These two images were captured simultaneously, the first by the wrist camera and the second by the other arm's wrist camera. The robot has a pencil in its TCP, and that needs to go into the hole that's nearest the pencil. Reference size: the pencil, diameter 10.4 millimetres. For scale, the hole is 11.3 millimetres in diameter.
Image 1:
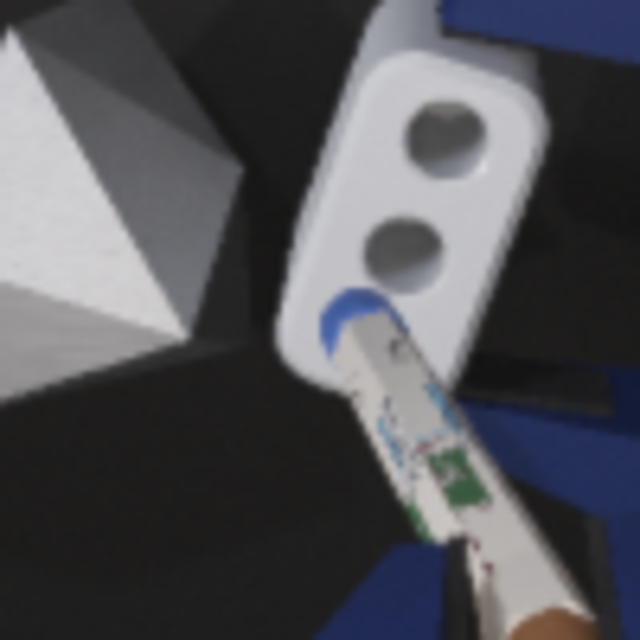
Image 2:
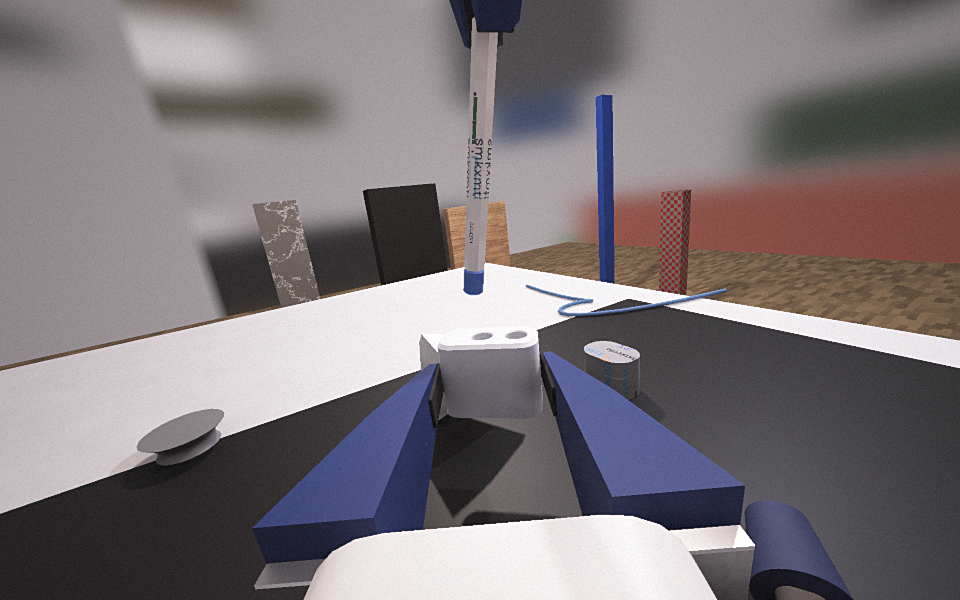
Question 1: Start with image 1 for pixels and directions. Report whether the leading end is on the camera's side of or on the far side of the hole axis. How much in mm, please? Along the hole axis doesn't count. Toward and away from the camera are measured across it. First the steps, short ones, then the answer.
Image 1: leading end at [358, 324], hole at [405, 258]
Image 2: leading end at [473, 292], hole at [481, 335]
Let g be the gap along the axis, d the offset away from image 1's camera, and s the offset to the right in image 1
s ≈ -5.7 mm
In image 1 it looks 8.8 mm out along the axis: 0.34 g + 0.94 d + 0.02 s = 8.8
In image 2 it looks 22.7 mm out along the axis: 0.93 g - 0.01 d - 0.36 s = 22.7
Solving: g = 22.2 mm, d = 1.4 mm
So: 1.4 mm to the far side

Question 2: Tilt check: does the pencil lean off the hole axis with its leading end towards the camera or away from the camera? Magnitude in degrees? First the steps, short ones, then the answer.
Leading end at [358, 324]
50 mm back along its center line: [421, 433]
If it were straight, that would be at [341, 496]
The difference has a component of 62.8 px towards the camera
At about 8.51 px/mm, that's 62.8 / 8.51 = 7.4 mm
Its rear end leans asin(7.4 / 50) = 9° that way, so its leading end points away from the camera
So: 9° away

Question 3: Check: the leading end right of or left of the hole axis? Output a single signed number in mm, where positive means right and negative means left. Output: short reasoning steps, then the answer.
Leading end at [358, 324], hole at [405, 258]
Gap along the axis ≈ 22.1 mm
Pushed straight in, it lands at [363, 265]
Its miss has a component of 41.0 px left
Scale that way ≈ 7.21 px/mm
Offset = 41.0 / 7.21 = 5.7 mm
So: -5.7

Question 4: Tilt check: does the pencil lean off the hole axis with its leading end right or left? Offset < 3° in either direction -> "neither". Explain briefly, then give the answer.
Leading end at [358, 324]
50 mm back along its center line: [421, 433]
If it were straight, that would be at [341, 496]
The difference has a component of 75.1 px right
At about 9.26 px/mm, that's 75.1 / 9.26 = 8.1 mm
Its rear end leans asin(8.1 / 50) = 9° that way, so its leading end points left
So: Left

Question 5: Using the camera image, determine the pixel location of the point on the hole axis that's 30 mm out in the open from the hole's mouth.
[401, 339]

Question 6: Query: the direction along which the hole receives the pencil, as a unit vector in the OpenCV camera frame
[0.00, -0.26, 0.97]

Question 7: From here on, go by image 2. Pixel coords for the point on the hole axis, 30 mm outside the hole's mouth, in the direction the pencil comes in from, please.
[474, 279]

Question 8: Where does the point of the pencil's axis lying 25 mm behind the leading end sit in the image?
[475, 245]

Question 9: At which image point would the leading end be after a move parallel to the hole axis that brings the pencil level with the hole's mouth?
[478, 332]

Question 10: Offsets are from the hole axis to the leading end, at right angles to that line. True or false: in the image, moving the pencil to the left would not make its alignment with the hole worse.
False

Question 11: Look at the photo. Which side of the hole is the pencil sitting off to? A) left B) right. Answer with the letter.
A
